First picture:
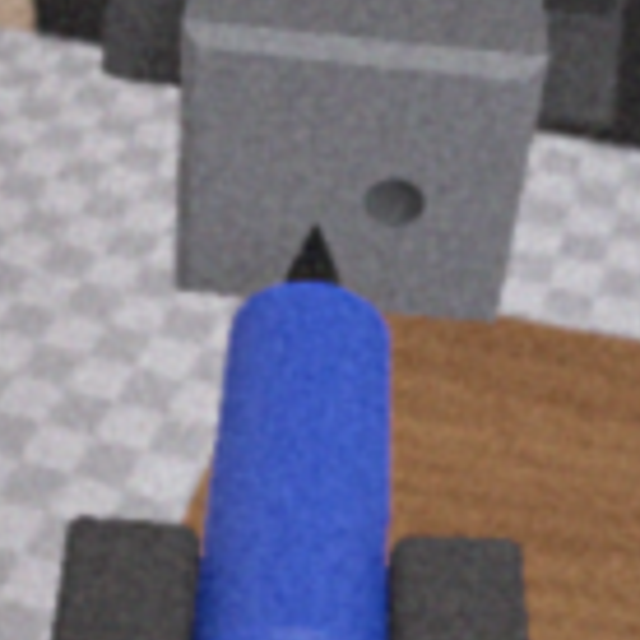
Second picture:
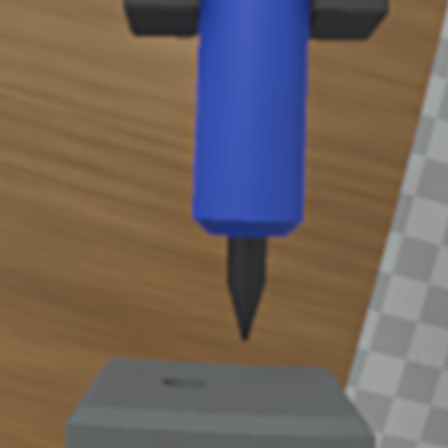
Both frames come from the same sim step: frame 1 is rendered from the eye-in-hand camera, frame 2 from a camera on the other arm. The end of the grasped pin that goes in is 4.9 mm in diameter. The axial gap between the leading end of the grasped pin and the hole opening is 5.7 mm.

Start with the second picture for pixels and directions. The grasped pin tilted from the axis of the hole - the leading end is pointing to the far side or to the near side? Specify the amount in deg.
far side, 0.4 degrees
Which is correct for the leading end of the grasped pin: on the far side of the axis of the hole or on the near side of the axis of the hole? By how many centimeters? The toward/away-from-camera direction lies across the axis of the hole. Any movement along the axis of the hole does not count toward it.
near side, 0.1 cm
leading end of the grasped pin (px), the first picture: [316, 227]
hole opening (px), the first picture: [394, 202]
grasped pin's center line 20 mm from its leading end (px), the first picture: [305, 384]
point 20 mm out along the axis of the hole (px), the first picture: [388, 351]
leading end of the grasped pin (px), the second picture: [244, 341]
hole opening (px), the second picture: [184, 382]
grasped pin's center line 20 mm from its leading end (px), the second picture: [249, 177]
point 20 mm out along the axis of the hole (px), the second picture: [191, 221]
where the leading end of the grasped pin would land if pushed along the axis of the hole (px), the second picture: [242, 387]
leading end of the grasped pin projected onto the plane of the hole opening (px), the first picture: [320, 188]
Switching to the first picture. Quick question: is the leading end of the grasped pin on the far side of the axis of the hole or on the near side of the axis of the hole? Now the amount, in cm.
near side, 0.1 cm
